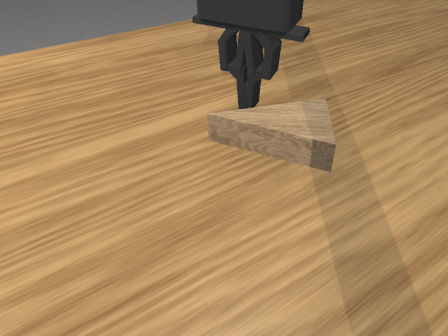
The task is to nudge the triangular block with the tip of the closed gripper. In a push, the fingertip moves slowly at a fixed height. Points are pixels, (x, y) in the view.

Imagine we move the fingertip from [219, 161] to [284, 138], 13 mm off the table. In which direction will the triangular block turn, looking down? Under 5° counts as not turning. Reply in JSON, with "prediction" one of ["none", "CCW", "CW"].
{"prediction": "none"}
